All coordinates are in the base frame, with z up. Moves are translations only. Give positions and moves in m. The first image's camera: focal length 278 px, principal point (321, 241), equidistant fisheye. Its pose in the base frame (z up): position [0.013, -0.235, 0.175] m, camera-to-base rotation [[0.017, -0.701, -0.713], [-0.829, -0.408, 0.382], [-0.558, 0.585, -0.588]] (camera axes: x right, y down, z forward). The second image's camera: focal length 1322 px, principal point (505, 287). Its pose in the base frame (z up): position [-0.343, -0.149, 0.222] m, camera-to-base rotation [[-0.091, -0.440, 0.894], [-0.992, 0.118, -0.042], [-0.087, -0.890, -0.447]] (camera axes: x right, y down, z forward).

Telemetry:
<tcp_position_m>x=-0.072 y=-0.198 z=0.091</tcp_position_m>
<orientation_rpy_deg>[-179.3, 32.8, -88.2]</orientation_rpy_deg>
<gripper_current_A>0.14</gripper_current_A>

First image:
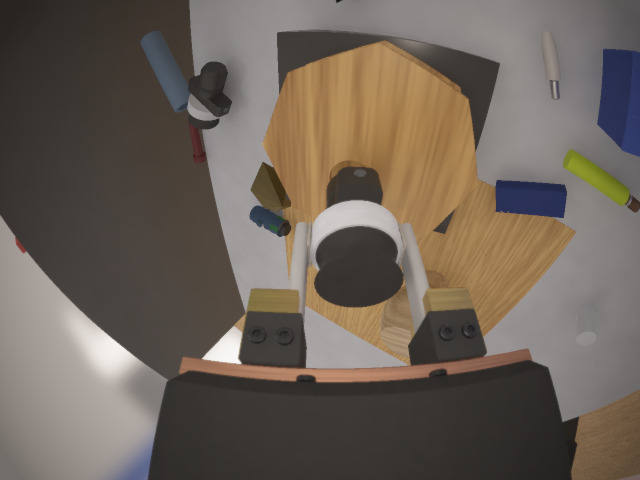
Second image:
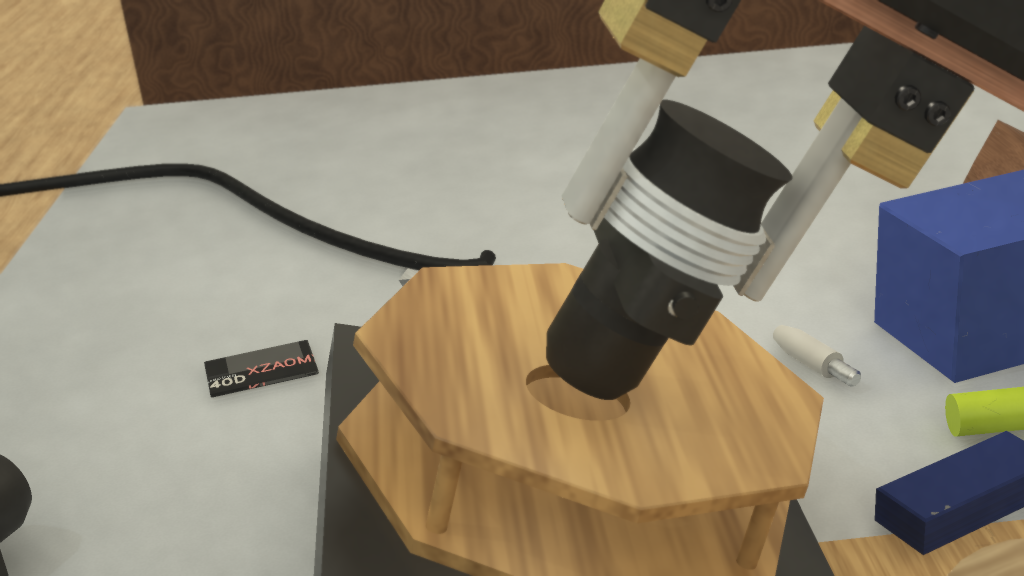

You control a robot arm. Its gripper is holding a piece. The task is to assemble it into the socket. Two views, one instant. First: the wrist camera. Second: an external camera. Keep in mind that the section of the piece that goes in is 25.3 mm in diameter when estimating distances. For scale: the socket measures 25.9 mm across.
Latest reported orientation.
[-179.3, 32.8, -88.2]

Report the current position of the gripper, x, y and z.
x=-0.072 y=-0.198 z=0.091

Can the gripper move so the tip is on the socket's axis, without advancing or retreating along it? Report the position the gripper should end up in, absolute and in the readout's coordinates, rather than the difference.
x=-0.072 y=-0.198 z=0.091
